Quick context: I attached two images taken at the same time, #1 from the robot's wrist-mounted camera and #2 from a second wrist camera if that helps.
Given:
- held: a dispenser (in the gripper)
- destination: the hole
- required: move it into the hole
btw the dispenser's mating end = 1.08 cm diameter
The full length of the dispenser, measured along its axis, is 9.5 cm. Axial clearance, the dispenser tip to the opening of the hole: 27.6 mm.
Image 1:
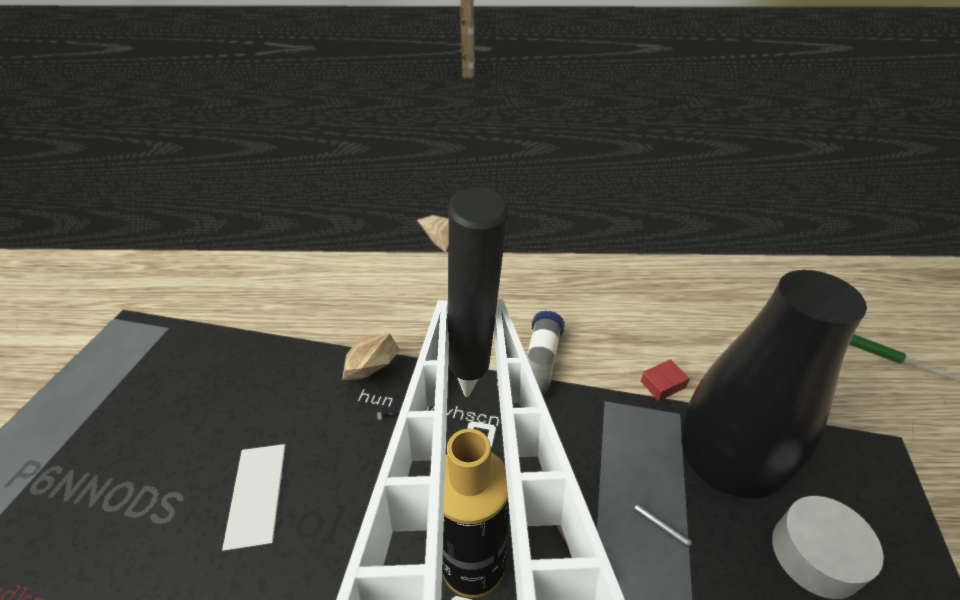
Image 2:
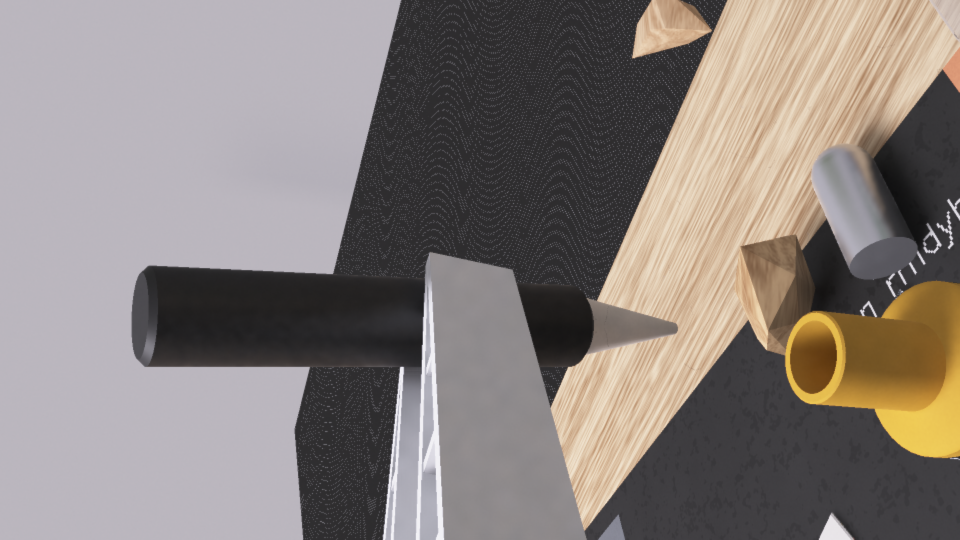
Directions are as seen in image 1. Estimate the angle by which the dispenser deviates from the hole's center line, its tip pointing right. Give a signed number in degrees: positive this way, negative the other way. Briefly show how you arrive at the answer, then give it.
Tip at [466, 394]
50 mm back along its center line: [471, 316]
If it were straight, that would be at [463, 294]
The difference has a component of 7.6 px right
At about 3.28 px/mm, that's 7.6 / 3.28 = 2.3 mm
Its back end leans asin(2.3 / 50) = 3° that way, so its tip points left
Answer: -3

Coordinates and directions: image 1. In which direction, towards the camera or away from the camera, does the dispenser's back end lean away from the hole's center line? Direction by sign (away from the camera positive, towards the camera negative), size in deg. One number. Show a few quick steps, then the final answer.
Tip at [466, 394]
50 mm back along its center line: [471, 316]
If it were straight, that would be at [463, 294]
The difference has a component of 20.1 px towards the camera
At about 2.25 px/mm, that's 20.1 / 2.25 = 8.9 mm
Its back end leans asin(8.9 / 50) = 10° that way, so its tip points away from the camera
Answer: -10

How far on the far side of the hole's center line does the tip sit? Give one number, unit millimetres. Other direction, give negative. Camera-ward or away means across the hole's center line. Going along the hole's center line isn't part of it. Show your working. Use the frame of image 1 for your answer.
Image 1: tip at [466, 394], hole at [468, 446]
Image 2: tip at [674, 328], hole at [812, 357]
Let g be the gap along the axis, d the offset away from image 1's camera, and s the offset to the right in image 1
s ≈ 0.0 mm
In image 1 it looks 18.9 mm out along the axis: 0.53 g + 0.85 d = 18.9
In image 2 it looks 24.5 mm out along the axis: 0.8 g + 0.5 d - 0.34 s = 24.5
Solving: g = 27.4 mm, d = 5.1 mm
Answer: 5.1
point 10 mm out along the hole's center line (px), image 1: [468, 432]
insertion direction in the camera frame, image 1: [0.00, 0.74, 0.67]
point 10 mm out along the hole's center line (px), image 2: [767, 352]
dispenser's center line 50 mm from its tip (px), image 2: [430, 322]
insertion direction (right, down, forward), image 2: [0.94, 0.11, 0.32]
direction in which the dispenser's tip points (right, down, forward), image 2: [0.87, 0.05, 0.48]
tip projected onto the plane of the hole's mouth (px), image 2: [800, 341]
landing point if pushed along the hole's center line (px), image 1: [468, 436]
